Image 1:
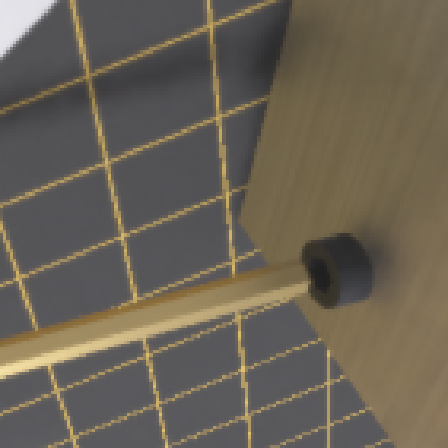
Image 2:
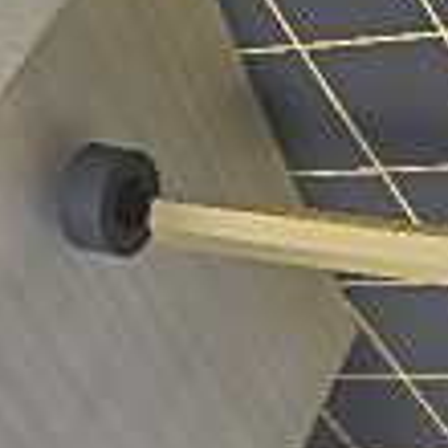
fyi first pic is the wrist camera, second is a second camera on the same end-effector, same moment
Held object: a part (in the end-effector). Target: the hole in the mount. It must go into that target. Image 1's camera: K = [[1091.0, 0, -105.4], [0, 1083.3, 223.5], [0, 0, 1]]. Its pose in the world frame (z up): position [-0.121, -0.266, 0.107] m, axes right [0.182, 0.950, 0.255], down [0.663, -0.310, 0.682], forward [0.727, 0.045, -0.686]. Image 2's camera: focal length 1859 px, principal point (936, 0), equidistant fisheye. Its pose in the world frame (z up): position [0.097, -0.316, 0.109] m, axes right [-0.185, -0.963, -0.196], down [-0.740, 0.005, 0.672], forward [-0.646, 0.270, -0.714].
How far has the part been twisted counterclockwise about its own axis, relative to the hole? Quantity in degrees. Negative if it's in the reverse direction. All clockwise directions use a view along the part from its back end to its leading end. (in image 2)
0
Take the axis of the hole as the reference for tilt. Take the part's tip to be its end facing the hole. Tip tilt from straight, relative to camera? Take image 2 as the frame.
2° away from the camera.
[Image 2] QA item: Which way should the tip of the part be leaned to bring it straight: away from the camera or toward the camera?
The tip should be leaned 2° toward the camera.
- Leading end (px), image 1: (302, 275)
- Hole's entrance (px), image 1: (320, 274)
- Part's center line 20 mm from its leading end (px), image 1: (160, 314)
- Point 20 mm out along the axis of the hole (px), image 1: (180, 309)
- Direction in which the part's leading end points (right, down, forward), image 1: [0.96, -0.25, 0.11]
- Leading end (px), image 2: (161, 217)
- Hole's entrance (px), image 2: (131, 203)
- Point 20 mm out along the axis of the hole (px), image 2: (326, 237)
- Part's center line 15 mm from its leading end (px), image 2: (304, 237)
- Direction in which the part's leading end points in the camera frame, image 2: [-0.98, -0.06, 0.21]
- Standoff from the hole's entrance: 2.9 mm
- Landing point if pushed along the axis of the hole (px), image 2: (134, 212)
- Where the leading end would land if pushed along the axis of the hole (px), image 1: (322, 270)
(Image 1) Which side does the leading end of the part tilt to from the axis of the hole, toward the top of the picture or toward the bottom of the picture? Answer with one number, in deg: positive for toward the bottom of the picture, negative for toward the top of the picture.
-2
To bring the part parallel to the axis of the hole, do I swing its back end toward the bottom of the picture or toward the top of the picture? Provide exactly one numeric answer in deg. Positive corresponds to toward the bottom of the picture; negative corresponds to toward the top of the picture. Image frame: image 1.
-2
